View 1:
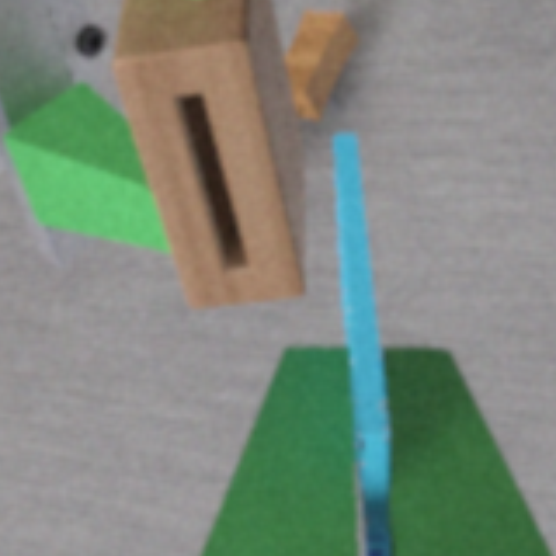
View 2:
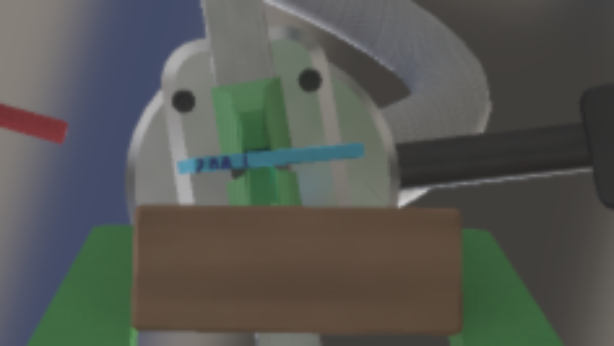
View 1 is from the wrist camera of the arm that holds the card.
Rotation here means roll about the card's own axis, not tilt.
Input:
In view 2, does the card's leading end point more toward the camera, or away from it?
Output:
Toward
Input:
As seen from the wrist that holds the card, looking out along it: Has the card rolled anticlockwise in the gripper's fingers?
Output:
Yes
